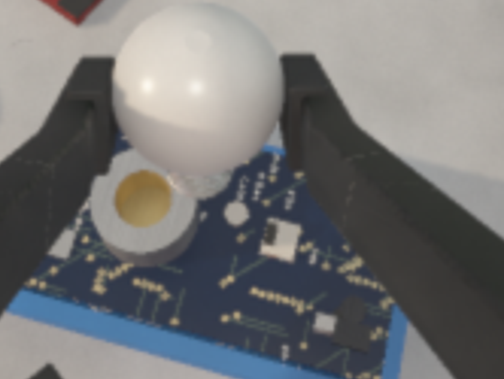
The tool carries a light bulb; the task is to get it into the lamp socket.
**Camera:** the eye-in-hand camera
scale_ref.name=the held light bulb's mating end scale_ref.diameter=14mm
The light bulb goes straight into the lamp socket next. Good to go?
No. Tilt the light bulb's upper end 4 degrees to the left and 6 degrees nearer to the camera, pivoting on its leading end. Move the light bulb 14.0 mm to the left and 15.6 mm further from the camera. Then push it straight in.
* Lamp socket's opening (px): [143, 198]
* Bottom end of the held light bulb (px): [199, 168]
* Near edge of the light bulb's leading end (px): [207, 198]
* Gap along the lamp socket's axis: 56.7 mm
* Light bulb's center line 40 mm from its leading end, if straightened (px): [187, 89]
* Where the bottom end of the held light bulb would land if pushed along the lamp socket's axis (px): [210, 241]
